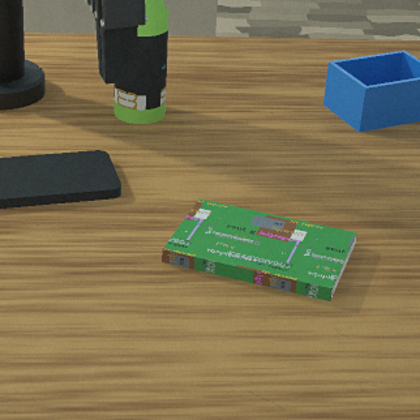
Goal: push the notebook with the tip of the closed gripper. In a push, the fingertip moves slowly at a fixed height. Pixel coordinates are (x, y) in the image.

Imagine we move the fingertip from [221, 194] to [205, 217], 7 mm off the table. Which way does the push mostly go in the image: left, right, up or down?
down

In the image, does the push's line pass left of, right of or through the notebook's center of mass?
Left of it

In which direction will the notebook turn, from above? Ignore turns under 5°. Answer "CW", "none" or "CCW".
CCW
